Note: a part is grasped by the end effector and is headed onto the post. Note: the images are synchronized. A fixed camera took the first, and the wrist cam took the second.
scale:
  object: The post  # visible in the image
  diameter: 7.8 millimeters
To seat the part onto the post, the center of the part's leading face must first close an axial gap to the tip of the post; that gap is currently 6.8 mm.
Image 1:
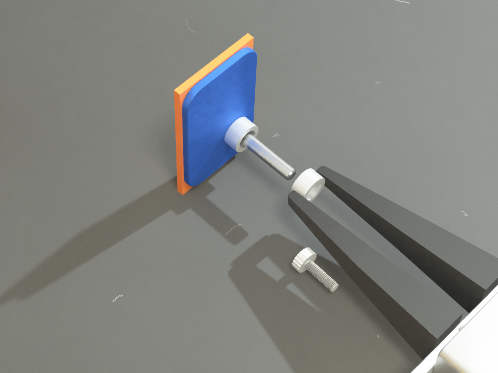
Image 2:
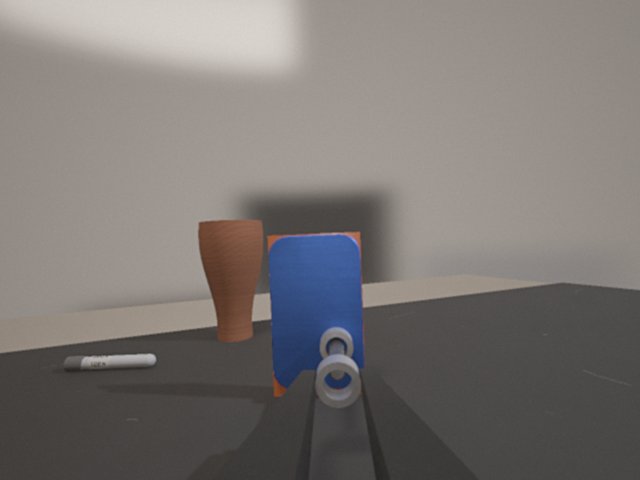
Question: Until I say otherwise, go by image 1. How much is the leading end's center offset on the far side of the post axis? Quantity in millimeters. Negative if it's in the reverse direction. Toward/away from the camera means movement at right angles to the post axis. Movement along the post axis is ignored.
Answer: -1
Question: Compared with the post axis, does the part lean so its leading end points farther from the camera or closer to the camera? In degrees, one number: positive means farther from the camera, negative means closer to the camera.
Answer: -0.2
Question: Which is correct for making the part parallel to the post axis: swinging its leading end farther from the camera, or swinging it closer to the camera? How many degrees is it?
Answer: Farther, 0.2 deg
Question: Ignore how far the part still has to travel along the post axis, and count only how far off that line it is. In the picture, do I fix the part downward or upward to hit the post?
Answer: Fix it downward in the picture.
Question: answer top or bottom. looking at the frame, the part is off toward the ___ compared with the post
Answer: top
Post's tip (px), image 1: [292, 175]
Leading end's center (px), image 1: [301, 181]
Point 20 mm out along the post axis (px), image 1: [318, 196]
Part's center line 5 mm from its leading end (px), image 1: [308, 186]
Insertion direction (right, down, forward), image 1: [-0.72, -0.59, 0.36]
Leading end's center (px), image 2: [337, 375]
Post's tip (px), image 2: [337, 372]
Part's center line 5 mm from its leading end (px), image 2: [338, 380]
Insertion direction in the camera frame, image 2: [0.04, 0.00, 1.00]
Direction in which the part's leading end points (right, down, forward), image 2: [0.04, 0.00, 1.00]
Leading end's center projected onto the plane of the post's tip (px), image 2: [337, 369]
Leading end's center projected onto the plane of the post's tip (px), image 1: [292, 174]
